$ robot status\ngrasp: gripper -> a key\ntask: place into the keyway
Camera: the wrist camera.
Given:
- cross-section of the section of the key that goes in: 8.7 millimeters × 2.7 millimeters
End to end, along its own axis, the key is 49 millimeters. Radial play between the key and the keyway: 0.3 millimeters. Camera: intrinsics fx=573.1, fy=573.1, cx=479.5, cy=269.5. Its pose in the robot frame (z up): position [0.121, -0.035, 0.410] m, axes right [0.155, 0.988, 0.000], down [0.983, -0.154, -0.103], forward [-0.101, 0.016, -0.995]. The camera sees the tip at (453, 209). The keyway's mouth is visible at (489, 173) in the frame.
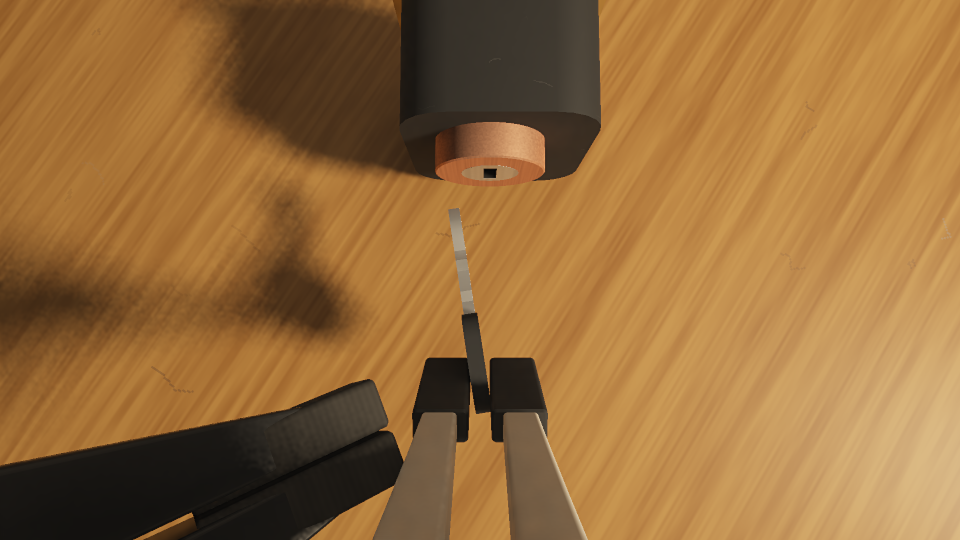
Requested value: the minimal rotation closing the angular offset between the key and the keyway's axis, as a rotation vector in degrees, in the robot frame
[0, 0, -9]
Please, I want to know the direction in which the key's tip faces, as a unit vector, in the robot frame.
[-1.00, 0.00, 0.00]
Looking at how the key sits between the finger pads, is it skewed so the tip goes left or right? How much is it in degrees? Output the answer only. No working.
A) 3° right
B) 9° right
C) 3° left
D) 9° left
D
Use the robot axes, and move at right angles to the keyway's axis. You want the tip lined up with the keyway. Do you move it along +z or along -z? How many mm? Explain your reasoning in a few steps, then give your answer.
Move right ≈ 9.1 mm, along [0.16, 0.99, -0.01]
Move to the far side ≈ 5.7 mm, along [0.00, -0.01, -1.00]
z: 9.1 × -0.01 + 5.7 × -1.0 = -5.8 mm
=> -z, 5.8 mm
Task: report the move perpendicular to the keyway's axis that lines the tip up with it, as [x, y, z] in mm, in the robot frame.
[1.4, 8.9, -5.9]
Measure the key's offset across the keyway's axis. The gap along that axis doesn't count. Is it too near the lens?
Yes
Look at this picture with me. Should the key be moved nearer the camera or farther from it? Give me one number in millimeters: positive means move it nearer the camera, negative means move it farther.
-5.7 mm
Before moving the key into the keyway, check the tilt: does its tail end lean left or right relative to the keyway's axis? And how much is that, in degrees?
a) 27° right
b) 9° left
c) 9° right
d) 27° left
c
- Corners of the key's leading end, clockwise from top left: (448, 209), (459, 207), (459, 209), (448, 211)
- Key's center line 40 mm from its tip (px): (478, 371)
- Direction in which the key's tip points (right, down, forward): [-0.15, -0.98, 0.10]
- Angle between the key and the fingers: 72°
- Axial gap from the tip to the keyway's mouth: 10.8 mm
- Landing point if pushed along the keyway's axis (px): (454, 166)
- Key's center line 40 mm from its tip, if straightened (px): (453, 373)
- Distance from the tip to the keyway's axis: 10.8 mm
